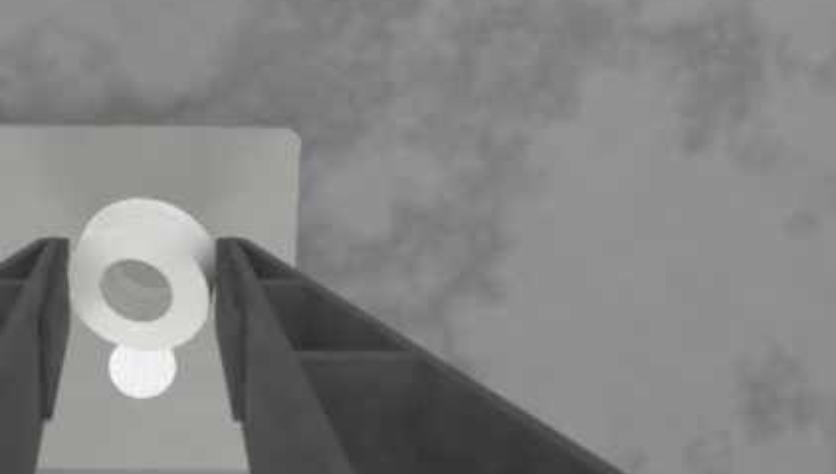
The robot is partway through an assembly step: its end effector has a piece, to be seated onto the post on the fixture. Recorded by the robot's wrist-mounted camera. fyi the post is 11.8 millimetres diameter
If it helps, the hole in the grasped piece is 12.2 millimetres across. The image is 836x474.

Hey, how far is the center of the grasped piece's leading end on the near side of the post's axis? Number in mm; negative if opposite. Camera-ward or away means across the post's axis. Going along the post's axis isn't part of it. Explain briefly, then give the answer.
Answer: Leading end at x=149, y=258, post at x=142, y=366
Gap along the axis ≈ 4.3 mm
Pushed straight on, it lands at x=149, y=250
Its miss has a component of 116.1 px to the near side
Scale that way ≈ 5.37 px/mm
Offset = 116.1 / 5.37 = 21.6 mm
=> 21.6

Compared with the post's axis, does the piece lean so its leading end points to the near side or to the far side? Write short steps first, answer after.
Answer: Leading end at x=149, y=258
10 mm back along its center line: x=134, y=294
If it were straight, that would be at x=149, y=280
The difference has a component of 15.5 px to the far side
At about 5.99 px/mm, that's 15.5 / 5.99 = 2.6 mm
Its tail end leans asin(2.6 / 10) = 15° that way, so its leading end points to the near side
=> Near side

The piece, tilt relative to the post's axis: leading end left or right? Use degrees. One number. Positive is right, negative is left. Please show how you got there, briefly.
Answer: Leading end at x=149, y=258
10 mm back along its center line: x=134, y=294
If it were straight, that would be at x=149, y=280
The difference has a component of 15.4 px left
At about 6.28 px/mm, that's 15.4 / 6.28 = 2.5 mm
Its tail end leans asin(2.5 / 10) = 14° that way, so its leading end points right
=> 14

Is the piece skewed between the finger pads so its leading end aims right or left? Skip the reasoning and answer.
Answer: Right

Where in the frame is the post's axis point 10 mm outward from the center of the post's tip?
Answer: x=142, y=394
